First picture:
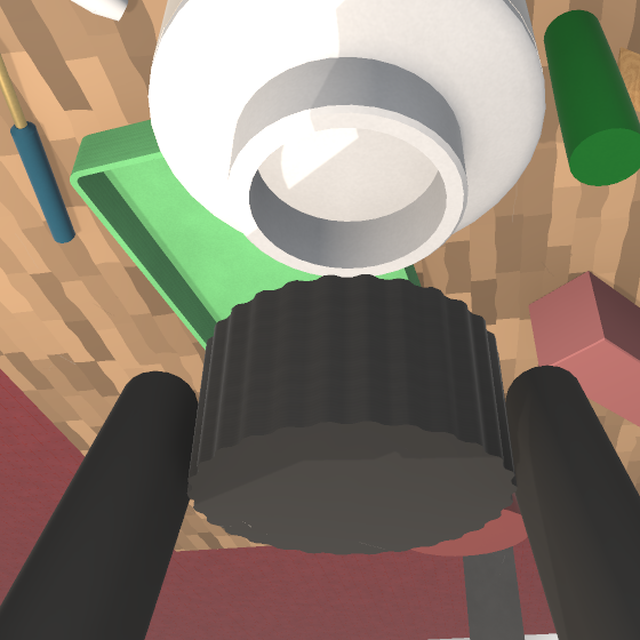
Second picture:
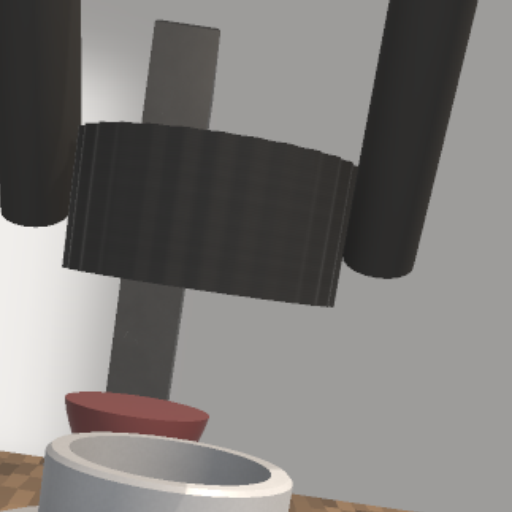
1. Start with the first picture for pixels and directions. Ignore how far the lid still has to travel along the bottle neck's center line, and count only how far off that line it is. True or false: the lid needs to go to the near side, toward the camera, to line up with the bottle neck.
True

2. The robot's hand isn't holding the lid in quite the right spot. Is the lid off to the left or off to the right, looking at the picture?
It's off to the right.
